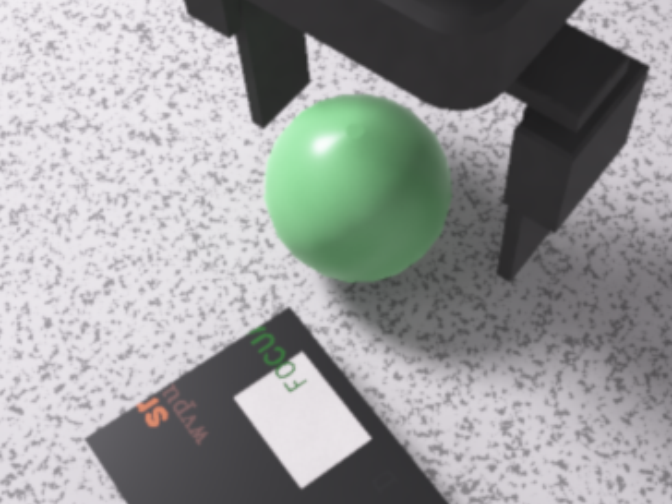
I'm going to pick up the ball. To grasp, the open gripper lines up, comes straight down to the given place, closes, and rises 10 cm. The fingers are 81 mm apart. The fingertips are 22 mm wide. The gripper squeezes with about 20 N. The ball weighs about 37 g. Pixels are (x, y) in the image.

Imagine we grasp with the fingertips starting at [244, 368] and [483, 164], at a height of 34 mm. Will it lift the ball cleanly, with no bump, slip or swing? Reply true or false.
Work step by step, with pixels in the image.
Way in: clear.
The fingers overlap it by 11 mm from their tips.
They meet a corner or a slope.
That's too steep for friction to hold.
Answer: false
